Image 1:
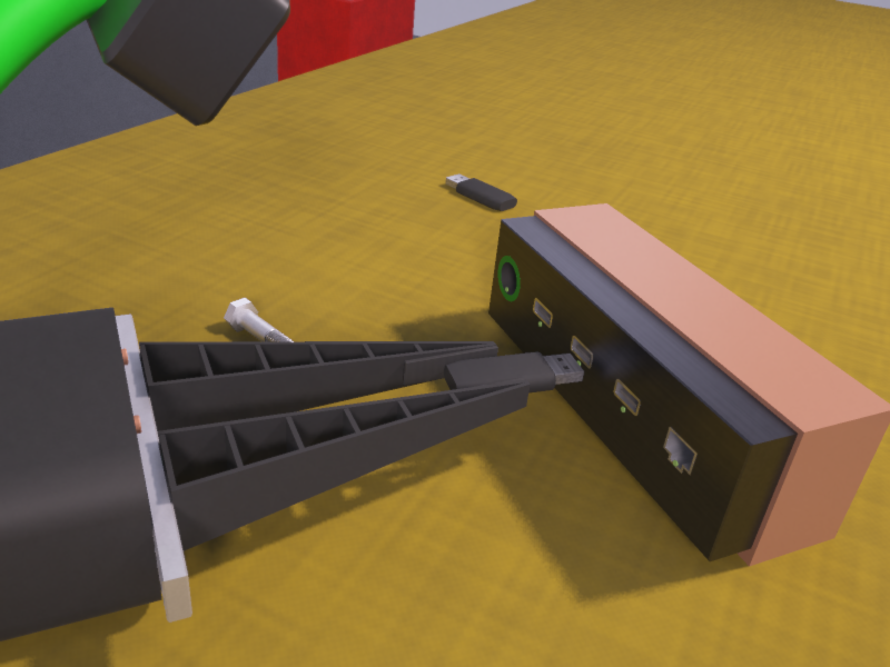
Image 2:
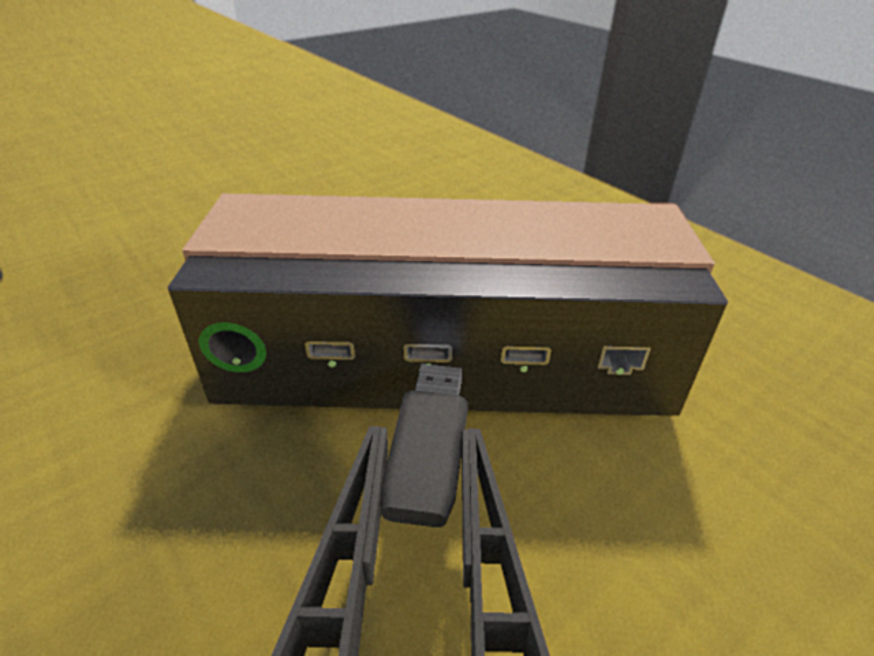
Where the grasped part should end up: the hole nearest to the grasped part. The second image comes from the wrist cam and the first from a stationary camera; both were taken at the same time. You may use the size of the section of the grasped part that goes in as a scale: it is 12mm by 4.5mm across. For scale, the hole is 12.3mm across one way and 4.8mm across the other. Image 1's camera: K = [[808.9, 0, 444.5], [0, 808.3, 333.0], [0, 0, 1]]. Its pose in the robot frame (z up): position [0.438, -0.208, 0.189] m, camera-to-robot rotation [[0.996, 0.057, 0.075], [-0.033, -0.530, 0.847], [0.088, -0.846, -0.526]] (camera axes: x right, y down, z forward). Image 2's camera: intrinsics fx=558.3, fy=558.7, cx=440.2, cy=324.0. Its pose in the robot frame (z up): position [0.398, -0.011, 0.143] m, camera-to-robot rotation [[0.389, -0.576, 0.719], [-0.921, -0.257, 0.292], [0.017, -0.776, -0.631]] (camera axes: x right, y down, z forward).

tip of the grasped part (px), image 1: (576, 367)
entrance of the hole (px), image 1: (581, 351)
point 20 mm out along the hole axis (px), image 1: (534, 360)
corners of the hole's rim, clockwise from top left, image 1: (574, 337), (591, 355), (589, 366), (571, 348)
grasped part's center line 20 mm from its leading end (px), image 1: (525, 372)
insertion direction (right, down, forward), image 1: [0.91, -0.14, 0.38]
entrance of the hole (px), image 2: (427, 353)
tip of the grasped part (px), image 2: (441, 371)
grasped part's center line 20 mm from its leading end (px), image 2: (431, 423)
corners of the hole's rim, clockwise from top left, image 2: (407, 346), (448, 347), (448, 359), (407, 358)
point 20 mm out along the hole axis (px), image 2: (425, 402)
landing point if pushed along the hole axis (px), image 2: (441, 361)
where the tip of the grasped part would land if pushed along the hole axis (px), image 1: (586, 365)

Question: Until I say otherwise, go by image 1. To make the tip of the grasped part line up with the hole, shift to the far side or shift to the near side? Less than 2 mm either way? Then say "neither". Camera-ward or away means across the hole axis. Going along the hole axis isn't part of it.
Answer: neither

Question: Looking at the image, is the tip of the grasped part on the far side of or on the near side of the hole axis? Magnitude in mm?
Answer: near side, 1.2 mm

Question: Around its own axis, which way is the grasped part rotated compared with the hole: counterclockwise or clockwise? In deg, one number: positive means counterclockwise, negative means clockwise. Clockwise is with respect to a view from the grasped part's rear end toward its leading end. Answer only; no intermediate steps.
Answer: 0.2

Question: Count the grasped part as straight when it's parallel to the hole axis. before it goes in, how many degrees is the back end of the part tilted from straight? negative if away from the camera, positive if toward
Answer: -5.6°

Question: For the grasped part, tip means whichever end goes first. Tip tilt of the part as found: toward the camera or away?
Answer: As found, the tip is tilted 5.6° toward the camera.

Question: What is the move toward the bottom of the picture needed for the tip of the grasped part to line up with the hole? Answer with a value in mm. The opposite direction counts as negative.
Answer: -5.1

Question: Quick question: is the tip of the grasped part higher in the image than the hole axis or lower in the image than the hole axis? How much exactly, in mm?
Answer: lower, 5.1 mm
